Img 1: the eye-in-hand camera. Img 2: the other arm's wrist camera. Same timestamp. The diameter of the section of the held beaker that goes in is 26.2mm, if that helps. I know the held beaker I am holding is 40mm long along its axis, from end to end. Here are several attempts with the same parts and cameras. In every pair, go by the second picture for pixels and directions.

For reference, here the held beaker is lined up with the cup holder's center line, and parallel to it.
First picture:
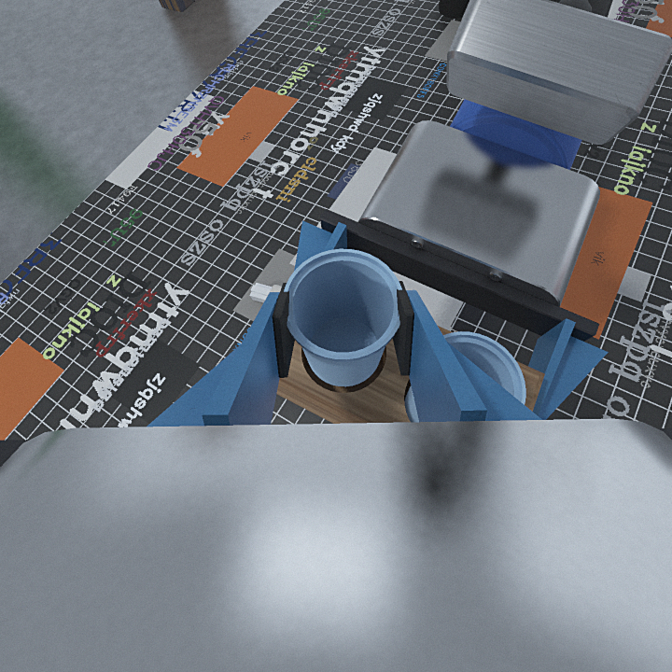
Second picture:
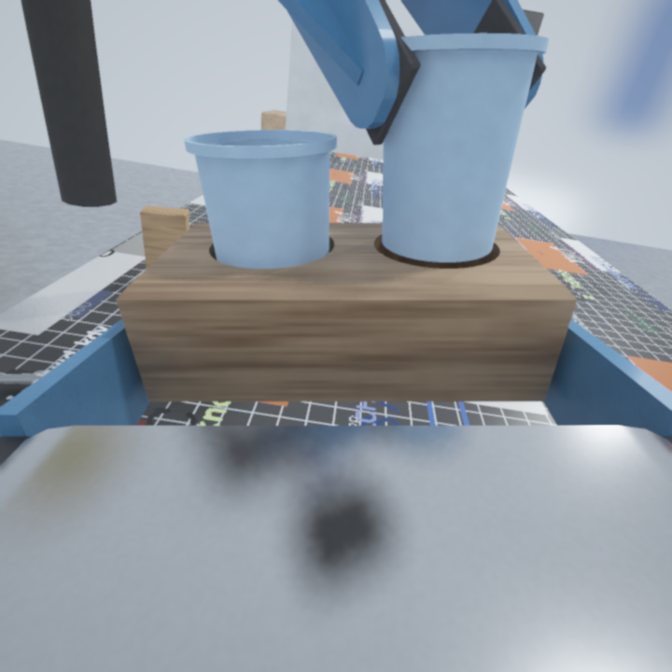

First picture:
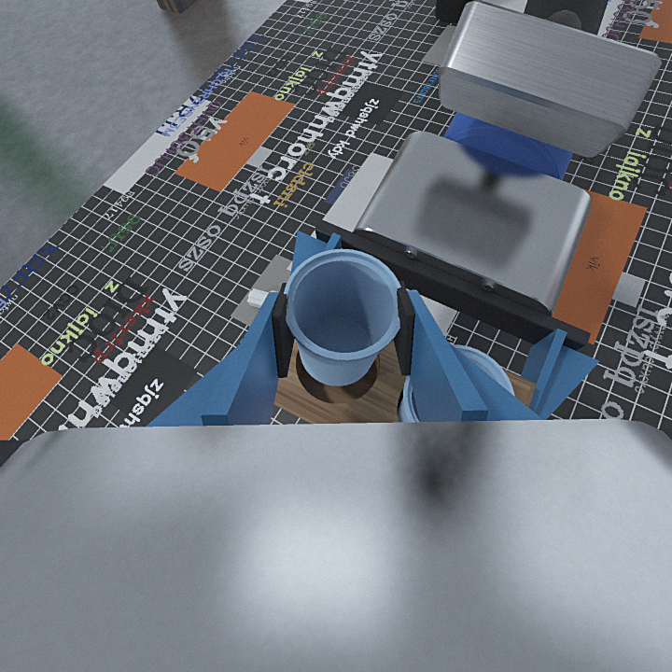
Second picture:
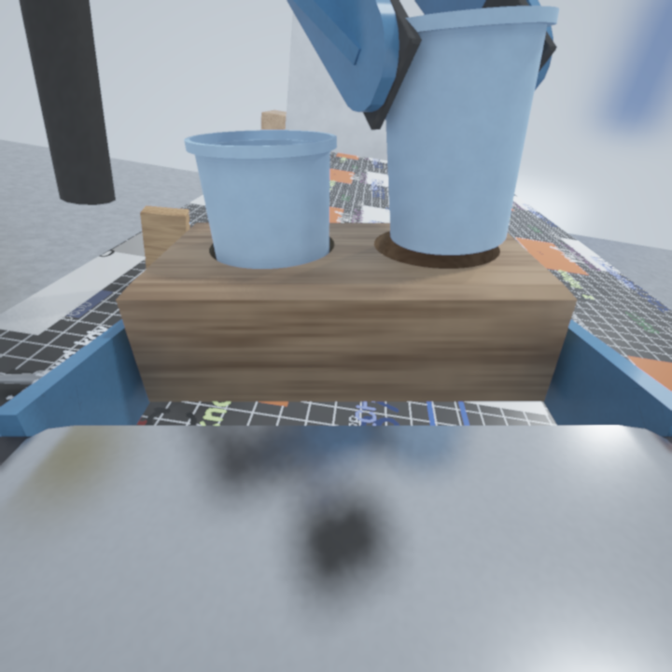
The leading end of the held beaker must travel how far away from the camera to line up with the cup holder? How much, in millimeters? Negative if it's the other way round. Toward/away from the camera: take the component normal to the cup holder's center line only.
2.4
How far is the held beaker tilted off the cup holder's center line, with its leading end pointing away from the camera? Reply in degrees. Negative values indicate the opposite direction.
2.2
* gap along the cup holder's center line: 3.9 mm

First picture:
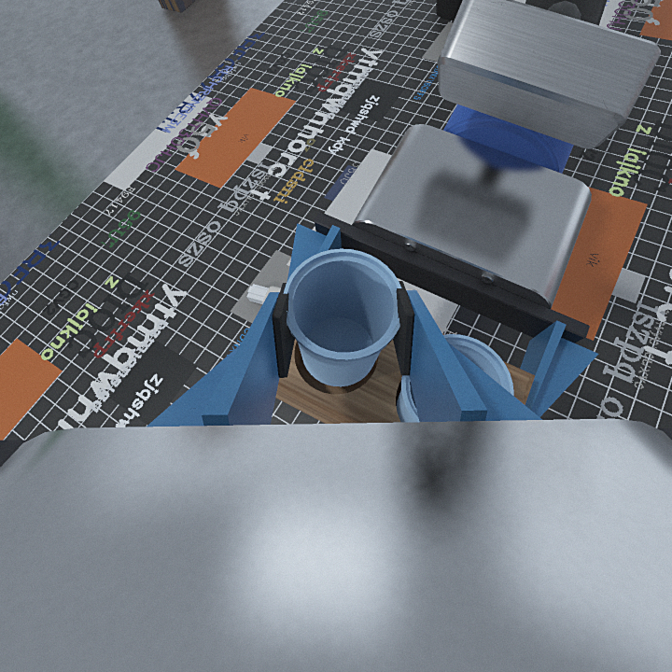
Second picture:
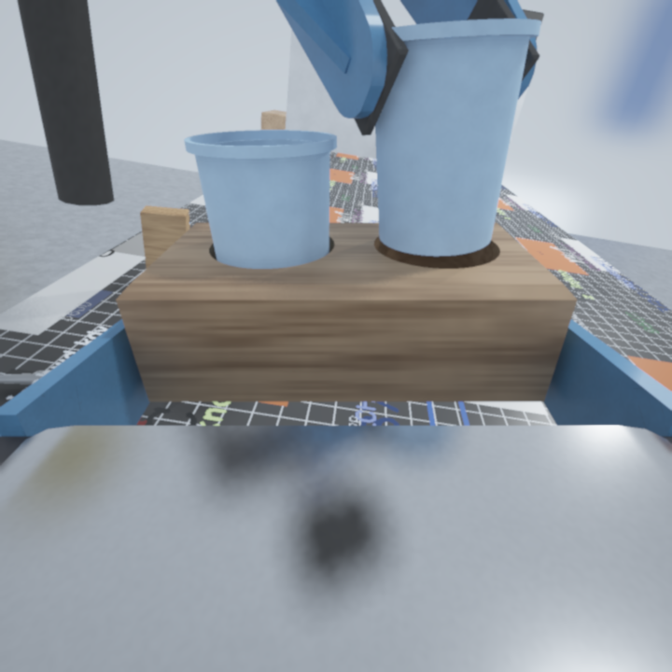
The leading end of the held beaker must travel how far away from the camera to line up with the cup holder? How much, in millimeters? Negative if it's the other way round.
0.7
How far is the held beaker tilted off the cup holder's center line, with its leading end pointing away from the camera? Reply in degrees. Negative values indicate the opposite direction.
1.8
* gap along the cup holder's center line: 2.6 mm

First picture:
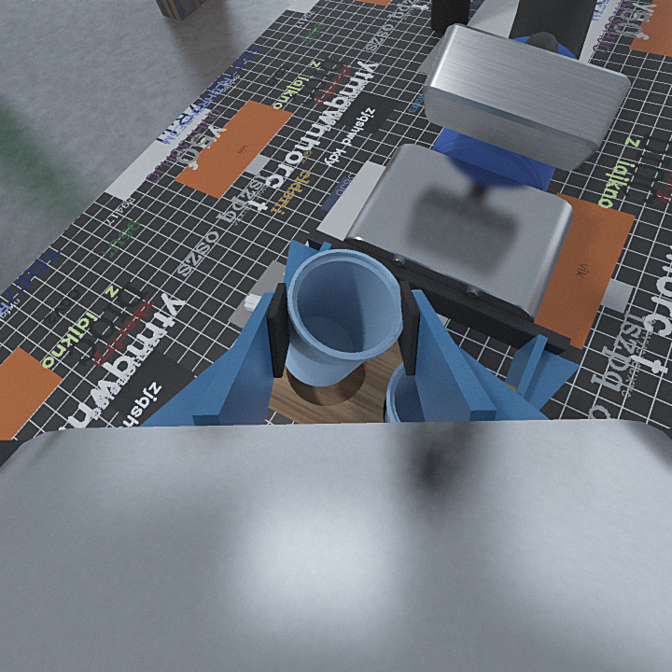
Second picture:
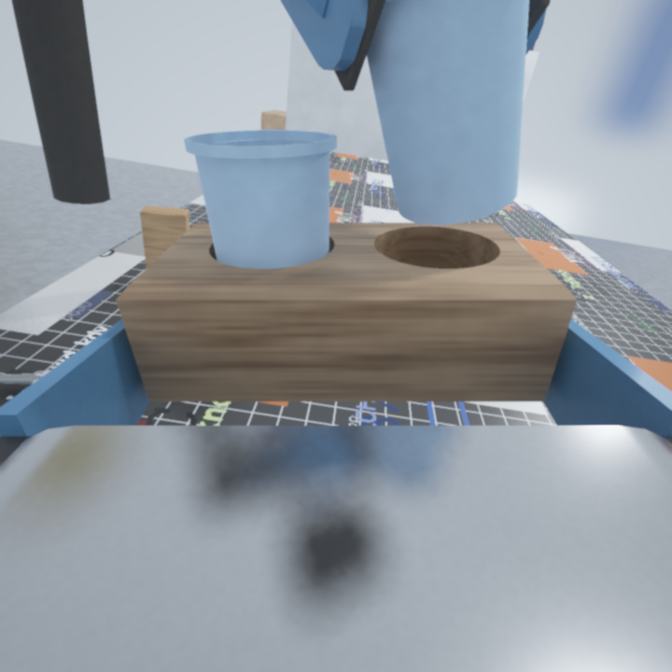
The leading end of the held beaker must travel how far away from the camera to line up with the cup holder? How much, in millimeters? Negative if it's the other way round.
0.4
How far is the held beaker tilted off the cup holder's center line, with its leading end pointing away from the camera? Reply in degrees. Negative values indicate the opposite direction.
9.7
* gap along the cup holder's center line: 11.4 mm

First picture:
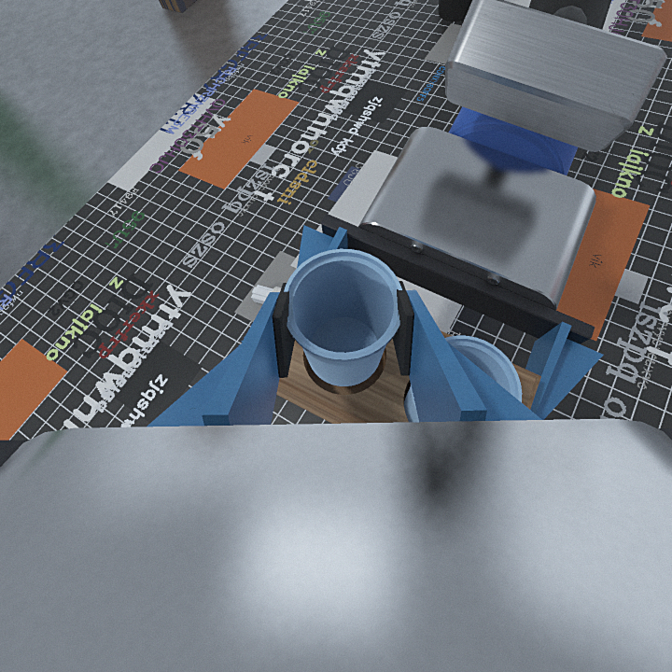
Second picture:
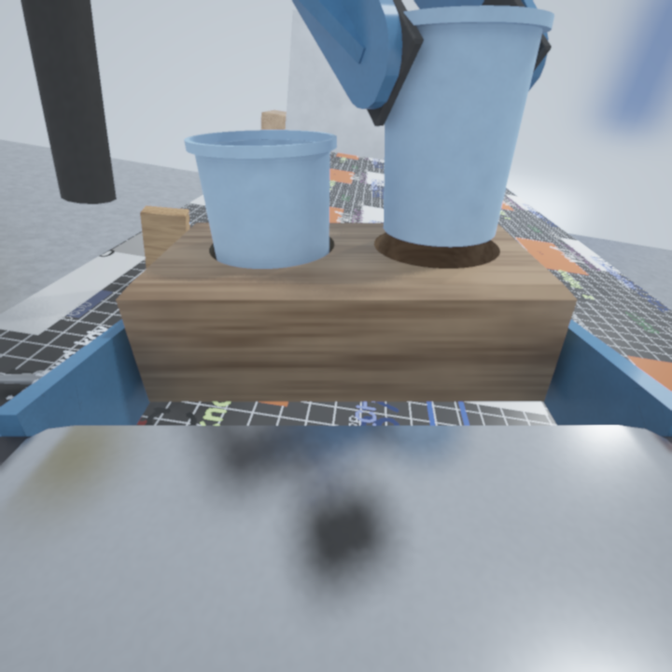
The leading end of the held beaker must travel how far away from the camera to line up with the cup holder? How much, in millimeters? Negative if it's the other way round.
-0.1
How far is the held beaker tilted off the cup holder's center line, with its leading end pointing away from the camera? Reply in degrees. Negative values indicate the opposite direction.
-0.2
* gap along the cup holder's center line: 4.1 mm
